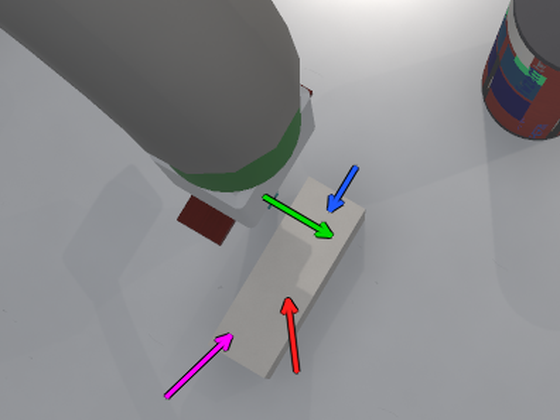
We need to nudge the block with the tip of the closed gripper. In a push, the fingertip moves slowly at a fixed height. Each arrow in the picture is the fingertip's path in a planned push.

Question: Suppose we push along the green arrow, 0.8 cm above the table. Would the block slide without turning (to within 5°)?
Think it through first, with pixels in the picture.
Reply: The push goes from (265, 197) to (329, 235).
In the picture, it goes mostly right.
The center of mass is at (288, 279).
The push's line passes above the center of mass.
Pushing right, above the center of mass, turns it clockwise.
Answer: No
